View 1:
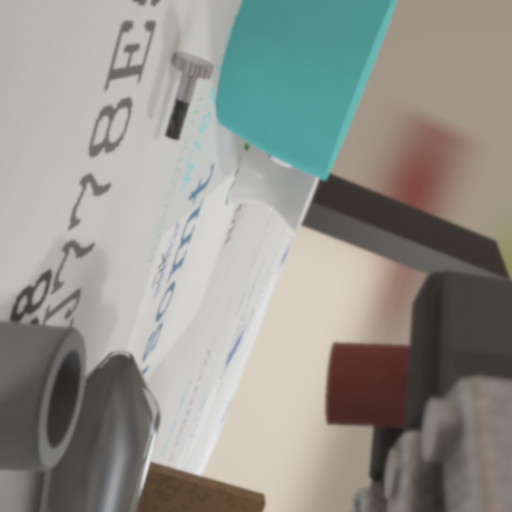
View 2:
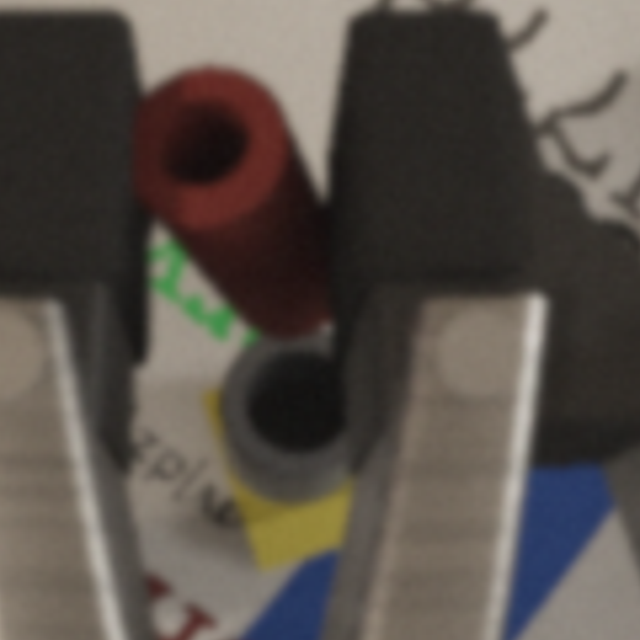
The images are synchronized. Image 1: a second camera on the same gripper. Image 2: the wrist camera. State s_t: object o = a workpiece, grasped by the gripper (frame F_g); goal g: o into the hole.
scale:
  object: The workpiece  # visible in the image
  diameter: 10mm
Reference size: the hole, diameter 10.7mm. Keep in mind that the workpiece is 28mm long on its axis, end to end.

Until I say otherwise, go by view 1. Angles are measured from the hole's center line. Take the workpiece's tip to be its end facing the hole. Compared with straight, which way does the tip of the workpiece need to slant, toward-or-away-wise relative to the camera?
Toward the camera
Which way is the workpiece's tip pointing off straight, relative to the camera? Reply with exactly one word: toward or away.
away
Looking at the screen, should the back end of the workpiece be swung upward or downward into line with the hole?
downward
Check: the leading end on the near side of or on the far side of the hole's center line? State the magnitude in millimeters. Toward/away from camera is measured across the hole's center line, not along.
Near side, 1 mm
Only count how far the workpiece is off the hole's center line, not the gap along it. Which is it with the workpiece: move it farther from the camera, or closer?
Move it farther from the camera, 1 mm.
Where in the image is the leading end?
(331,382)
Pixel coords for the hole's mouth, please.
(64,398)
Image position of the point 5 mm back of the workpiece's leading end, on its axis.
(372,384)
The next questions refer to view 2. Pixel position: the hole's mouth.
(299,400)
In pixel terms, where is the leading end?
(287,278)
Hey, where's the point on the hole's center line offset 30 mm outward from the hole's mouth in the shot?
(316,313)
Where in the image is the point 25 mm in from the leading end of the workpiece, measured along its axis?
(215,162)
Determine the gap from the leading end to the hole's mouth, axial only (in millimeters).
28 mm
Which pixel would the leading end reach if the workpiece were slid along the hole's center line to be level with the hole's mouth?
(278,367)
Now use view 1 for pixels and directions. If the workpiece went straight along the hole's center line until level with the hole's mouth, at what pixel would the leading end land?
(69,362)
